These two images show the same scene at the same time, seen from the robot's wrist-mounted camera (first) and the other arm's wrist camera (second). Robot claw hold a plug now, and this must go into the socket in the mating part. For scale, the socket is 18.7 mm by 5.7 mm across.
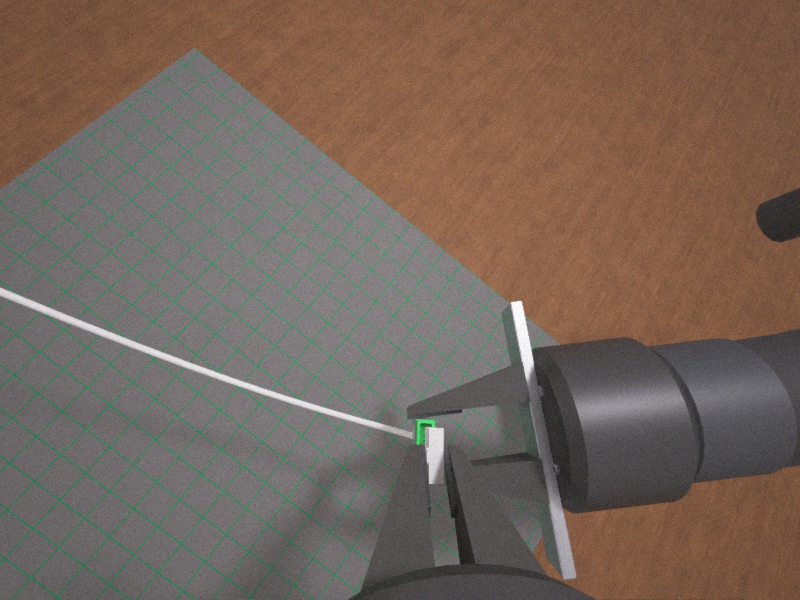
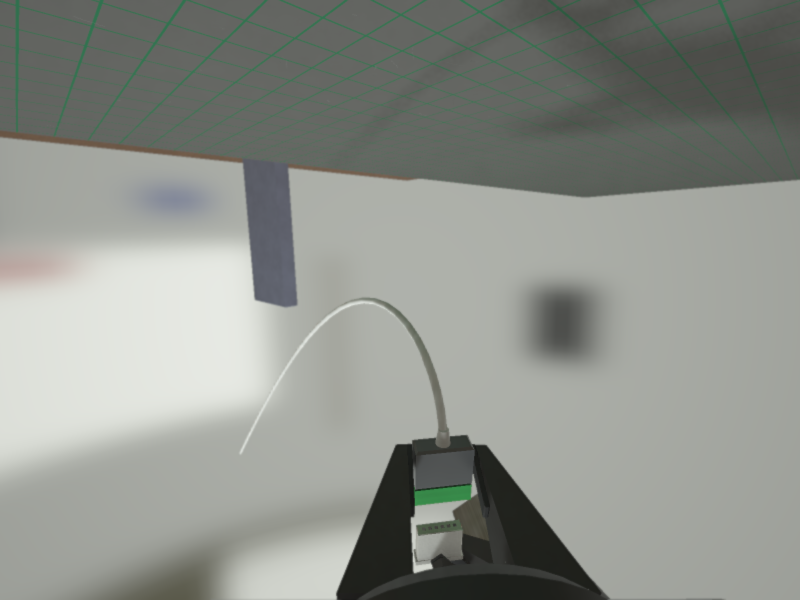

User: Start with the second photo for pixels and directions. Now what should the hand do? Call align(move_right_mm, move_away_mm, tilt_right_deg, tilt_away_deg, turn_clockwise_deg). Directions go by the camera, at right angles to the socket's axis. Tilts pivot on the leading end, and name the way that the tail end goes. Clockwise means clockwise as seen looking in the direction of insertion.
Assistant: align(-0.2, -0.1, 0, 0, 0)
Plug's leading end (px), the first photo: (430, 450)
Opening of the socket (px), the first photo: (426, 444)
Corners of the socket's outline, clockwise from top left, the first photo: (419, 423), (432, 423), (432, 467), (419, 467)
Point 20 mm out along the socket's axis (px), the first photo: (432, 450)
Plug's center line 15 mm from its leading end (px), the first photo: (436, 455)
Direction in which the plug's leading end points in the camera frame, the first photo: [-0.06, 0.24, 0.97]
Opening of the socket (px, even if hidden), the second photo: (440, 494)
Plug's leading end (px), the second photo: (439, 527)
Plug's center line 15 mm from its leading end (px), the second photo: (438, 554)
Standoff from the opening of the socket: 16.3 mm
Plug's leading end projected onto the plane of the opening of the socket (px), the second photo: (440, 494)
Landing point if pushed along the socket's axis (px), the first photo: (425, 445)
